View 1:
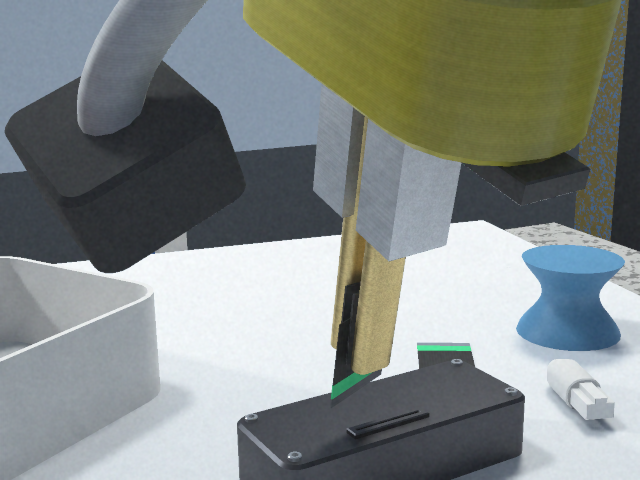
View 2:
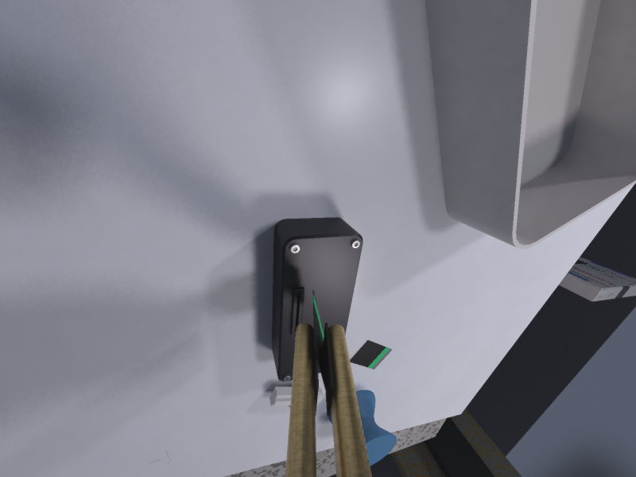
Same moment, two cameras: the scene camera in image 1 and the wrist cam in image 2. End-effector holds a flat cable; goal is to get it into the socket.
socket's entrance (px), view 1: [388, 420]
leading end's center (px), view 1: [356, 390]
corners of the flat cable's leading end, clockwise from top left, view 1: [330, 406], [379, 374], [380, 375], [332, 407]
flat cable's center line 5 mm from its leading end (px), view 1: [357, 379]
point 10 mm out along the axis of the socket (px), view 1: [388, 393]
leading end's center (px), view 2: [318, 311]
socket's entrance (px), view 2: [297, 313]
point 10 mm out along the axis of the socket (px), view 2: [302, 327]
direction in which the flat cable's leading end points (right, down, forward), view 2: [-0.03, -0.35, 0.93]
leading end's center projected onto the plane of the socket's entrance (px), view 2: [312, 298]
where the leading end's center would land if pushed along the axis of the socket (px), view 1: [356, 417]
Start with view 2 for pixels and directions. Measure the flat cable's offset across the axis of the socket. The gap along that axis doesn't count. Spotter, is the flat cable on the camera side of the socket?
Yes
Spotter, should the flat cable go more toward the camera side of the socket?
No
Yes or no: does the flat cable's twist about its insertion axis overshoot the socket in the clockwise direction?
No
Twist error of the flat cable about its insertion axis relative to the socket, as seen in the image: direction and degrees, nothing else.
counterclockwise 16°
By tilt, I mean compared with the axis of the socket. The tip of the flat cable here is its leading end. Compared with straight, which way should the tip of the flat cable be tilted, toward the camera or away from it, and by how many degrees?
Toward the camera, 11°
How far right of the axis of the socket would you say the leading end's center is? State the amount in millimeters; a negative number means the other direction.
9.9
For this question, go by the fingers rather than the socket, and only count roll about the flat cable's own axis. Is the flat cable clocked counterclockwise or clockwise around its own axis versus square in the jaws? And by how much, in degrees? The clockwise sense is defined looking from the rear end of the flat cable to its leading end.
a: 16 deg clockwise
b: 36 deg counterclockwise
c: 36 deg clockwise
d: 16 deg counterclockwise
d
